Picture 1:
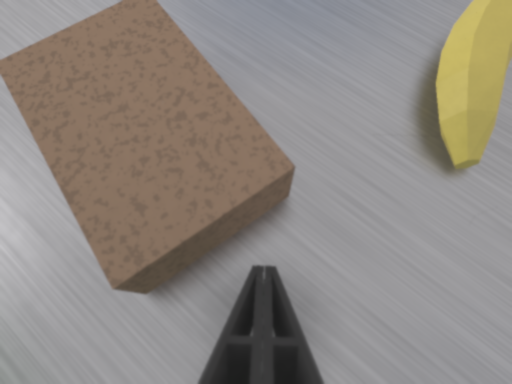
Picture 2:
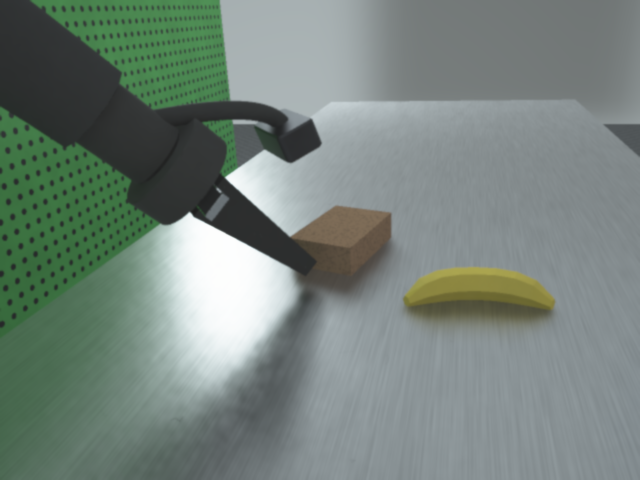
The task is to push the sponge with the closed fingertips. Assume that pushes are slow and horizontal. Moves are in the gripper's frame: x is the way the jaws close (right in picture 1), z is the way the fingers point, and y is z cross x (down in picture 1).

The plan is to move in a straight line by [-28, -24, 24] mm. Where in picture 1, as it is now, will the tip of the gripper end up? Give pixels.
[185, 183]

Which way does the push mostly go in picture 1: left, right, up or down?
up

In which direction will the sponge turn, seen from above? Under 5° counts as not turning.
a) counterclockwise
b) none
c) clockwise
b

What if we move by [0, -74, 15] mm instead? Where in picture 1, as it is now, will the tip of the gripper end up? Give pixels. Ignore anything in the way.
[269, 23]

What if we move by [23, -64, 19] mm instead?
[348, 65]
